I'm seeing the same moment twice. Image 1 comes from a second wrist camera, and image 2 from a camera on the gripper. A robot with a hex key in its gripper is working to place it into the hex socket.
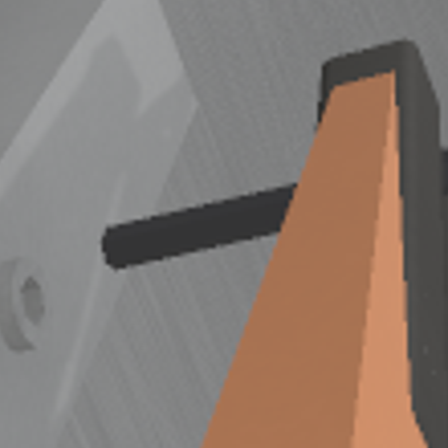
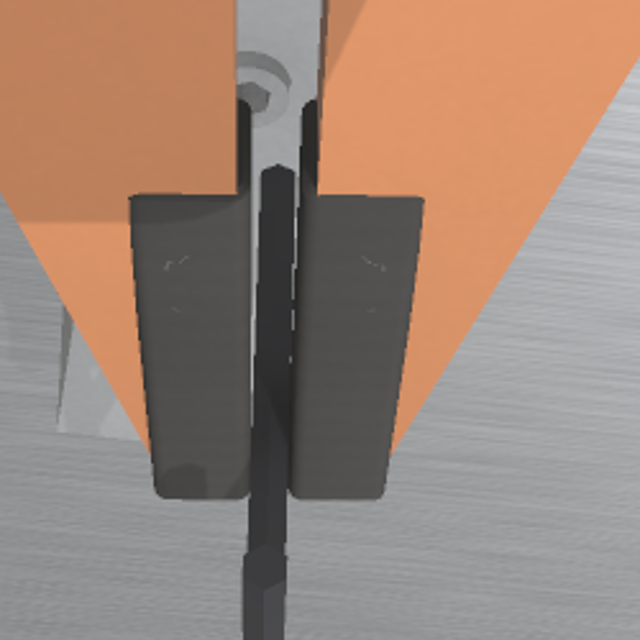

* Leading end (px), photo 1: [108, 249]
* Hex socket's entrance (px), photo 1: [33, 301]
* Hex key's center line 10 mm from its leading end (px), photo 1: [238, 219]
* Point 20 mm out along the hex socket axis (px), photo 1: [289, 234]
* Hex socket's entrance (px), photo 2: [247, 99]
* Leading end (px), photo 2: [278, 176]
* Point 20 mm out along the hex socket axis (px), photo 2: [245, 317]
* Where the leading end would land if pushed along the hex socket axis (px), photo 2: [278, 103]
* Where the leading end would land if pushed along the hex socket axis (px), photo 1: [21, 272]
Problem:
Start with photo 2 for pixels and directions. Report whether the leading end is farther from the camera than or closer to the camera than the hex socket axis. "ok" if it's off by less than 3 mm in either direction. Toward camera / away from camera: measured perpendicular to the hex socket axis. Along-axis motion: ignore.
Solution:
ok
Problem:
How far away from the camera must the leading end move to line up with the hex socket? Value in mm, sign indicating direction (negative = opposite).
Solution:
0
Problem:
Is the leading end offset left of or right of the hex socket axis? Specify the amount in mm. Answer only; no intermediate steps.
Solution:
Right, 2 mm
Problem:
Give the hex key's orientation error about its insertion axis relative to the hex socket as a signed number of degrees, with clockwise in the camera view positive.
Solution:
-10.8°
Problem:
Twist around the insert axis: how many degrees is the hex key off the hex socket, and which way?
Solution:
10.8°, counterclockwise
